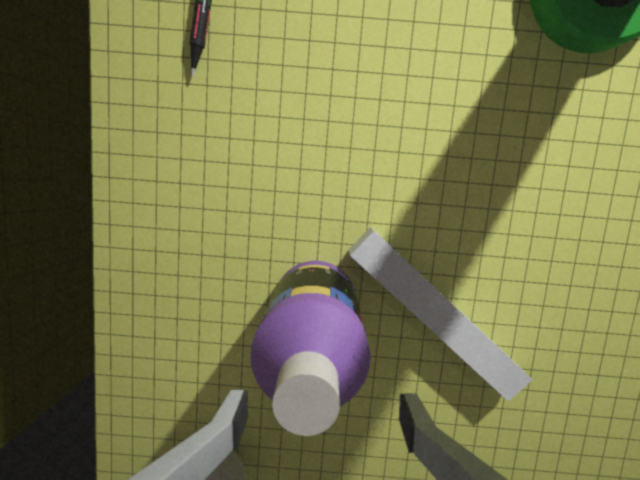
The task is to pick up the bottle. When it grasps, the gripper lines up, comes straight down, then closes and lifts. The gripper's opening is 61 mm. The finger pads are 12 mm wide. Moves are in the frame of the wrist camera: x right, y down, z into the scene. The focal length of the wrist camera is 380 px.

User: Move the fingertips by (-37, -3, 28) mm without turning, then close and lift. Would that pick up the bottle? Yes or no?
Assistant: No
